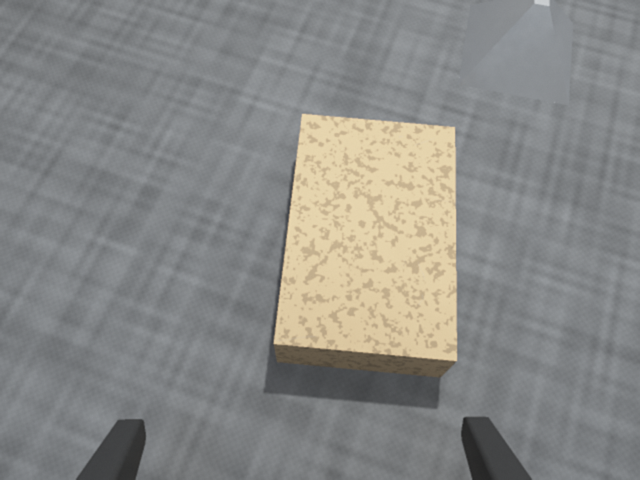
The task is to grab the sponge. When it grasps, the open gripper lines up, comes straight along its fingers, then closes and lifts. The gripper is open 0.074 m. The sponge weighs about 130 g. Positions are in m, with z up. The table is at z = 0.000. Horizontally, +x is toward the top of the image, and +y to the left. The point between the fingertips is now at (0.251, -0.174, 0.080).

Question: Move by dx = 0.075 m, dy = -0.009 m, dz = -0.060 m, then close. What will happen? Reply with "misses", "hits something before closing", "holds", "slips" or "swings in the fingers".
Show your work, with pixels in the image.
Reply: Open fingertips: (232, 240) and (428, 240)
Their height above the table: 0.020 m
Way in: a finger hits the sponge at (448, 268).
Answer: hits something before closing

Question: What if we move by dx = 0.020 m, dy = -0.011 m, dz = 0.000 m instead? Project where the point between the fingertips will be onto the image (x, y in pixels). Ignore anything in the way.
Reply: (349, 342)

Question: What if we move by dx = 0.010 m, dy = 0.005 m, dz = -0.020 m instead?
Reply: (285, 397)

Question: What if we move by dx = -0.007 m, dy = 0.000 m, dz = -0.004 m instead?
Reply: (303, 462)

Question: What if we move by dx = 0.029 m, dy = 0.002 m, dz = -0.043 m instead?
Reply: (298, 351)
